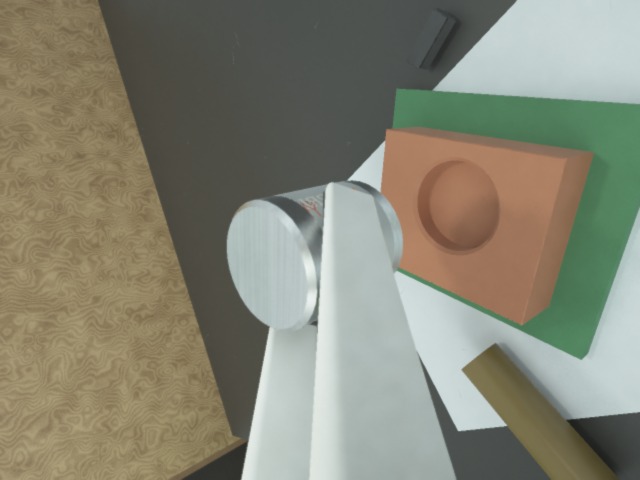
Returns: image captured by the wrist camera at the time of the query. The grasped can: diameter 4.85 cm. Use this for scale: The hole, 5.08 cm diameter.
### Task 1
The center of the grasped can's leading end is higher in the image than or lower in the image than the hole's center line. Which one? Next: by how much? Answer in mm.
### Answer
0 mm

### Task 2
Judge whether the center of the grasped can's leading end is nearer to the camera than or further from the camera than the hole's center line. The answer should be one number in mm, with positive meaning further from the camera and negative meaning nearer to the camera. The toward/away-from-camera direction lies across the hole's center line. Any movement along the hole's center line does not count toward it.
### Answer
-1

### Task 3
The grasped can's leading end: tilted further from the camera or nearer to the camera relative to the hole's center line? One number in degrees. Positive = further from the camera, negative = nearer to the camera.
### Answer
7

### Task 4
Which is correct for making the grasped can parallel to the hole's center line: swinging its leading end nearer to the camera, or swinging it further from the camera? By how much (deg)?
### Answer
nearer, 7 degrees
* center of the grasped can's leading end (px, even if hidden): [358, 234]
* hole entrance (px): [452, 207]
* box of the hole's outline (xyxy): [415, 160, 496, 251]
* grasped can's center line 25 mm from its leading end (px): [319, 248]
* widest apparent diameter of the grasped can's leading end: 101 px
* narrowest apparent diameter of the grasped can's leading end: 76 px
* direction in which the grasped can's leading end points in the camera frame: [0.69, -0.24, 0.68]
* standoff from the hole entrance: 73 mm
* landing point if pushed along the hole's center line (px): [454, 207]
